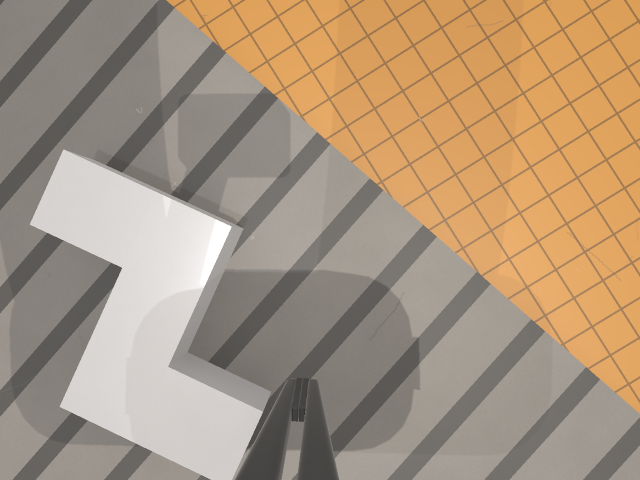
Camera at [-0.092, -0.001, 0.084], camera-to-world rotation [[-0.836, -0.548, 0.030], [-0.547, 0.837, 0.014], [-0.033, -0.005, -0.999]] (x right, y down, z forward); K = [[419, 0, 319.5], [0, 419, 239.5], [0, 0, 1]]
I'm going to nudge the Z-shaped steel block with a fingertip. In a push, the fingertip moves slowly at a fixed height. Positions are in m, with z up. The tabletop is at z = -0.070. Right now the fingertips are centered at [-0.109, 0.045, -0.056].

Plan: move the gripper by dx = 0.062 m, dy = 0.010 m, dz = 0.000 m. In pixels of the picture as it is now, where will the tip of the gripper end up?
[135, 307]

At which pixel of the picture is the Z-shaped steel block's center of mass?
[156, 312]

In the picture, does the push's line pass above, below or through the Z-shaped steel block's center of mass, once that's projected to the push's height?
Through it

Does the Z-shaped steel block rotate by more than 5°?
No

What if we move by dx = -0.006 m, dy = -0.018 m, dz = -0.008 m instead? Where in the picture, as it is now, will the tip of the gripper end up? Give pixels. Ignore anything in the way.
[345, 344]

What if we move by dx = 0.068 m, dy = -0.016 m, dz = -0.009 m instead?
[172, 235]
